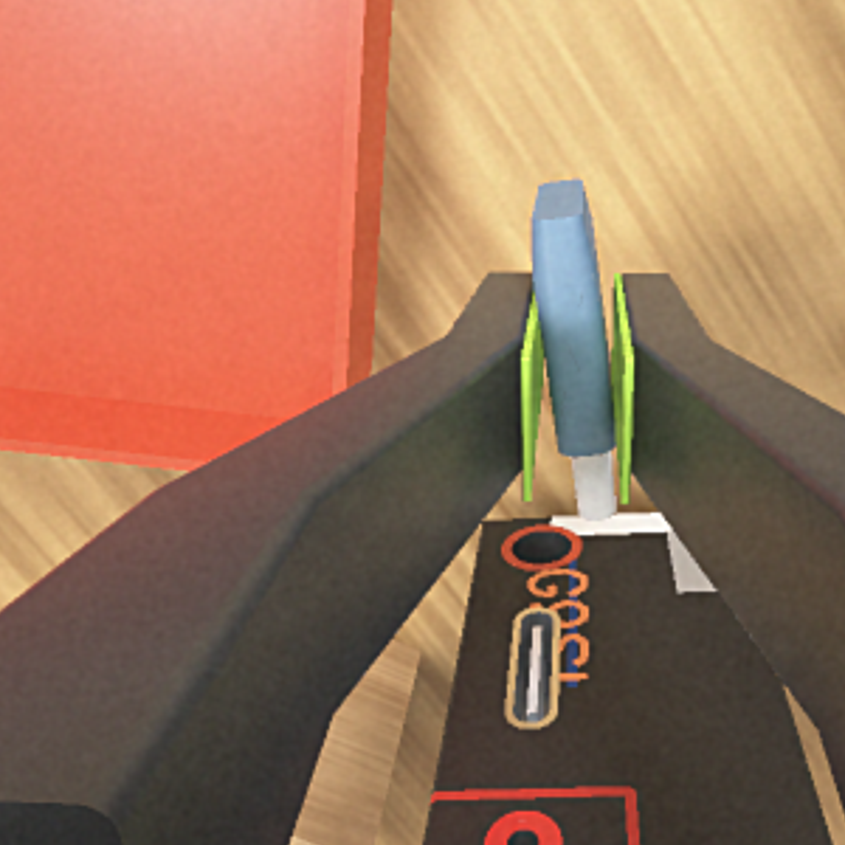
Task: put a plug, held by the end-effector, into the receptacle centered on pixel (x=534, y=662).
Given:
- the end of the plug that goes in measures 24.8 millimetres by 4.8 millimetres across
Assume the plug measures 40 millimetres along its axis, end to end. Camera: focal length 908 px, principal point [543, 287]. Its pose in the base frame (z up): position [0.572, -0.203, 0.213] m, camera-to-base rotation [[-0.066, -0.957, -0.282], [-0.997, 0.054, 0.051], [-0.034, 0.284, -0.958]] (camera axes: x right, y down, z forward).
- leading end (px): [596, 473]
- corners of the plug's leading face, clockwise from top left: [579, 436], [610, 432], [616, 519], [579, 523]
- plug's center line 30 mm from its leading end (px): [568, 269]
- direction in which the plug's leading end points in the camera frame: [0.14, 0.95, 0.29]
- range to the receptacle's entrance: 15.4 cm
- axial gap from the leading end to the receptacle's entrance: 35 mm
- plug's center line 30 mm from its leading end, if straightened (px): [584, 267]
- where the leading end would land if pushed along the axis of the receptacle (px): [607, 684]
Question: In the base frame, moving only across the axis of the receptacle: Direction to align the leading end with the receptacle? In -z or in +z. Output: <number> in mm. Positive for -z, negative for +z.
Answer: 5
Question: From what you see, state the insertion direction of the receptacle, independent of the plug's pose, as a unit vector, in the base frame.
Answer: [-1.00, 0.00, 0.00]
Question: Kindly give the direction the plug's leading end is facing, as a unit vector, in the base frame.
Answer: [-1.00, -0.07, -0.01]
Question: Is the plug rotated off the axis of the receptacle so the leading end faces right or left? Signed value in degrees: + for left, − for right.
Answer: -4
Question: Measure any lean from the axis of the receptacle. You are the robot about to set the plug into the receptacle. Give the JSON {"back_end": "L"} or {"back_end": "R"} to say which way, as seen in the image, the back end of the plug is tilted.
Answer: {"back_end": "L"}
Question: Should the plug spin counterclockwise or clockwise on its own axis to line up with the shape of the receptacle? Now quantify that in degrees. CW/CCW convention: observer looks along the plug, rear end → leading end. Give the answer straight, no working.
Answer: 0°
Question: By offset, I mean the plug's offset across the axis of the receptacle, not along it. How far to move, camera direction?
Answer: 6 mm away from the camera.
